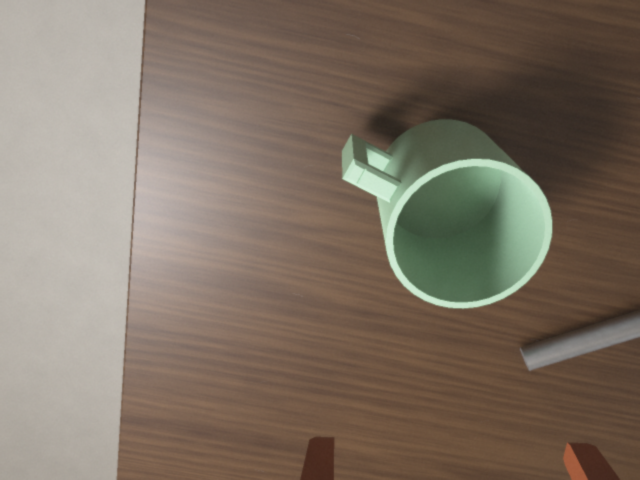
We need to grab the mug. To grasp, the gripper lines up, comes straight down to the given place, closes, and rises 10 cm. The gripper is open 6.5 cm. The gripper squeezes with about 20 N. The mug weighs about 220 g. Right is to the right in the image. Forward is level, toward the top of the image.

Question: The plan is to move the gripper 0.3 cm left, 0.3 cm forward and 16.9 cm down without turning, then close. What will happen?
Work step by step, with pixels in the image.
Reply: Open fingertips: (331, 212) and (446, 213)
Their height above the table: 5.4 cm
Way in: clear.
The fingers overlap it by 3.3 cm from their tips.
Width at the pads: 0.3 cm
Once gripped, the pads press on it head-on.
Weight: about 220 g
Center of mass: (441, 198), 3.5 cm horizontally from the middle of where it's gripped
The pads can hold that.
Answer: It's held firmly, and lifts cleanly.

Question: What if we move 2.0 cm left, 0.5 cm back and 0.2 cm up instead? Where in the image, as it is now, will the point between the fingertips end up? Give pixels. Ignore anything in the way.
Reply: (377, 464)

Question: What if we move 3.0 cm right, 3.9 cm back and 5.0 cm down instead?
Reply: (491, 426)

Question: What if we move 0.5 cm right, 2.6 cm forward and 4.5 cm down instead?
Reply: (445, 287)

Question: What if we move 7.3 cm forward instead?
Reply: (481, 208)

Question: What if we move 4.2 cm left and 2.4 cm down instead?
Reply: (306, 388)
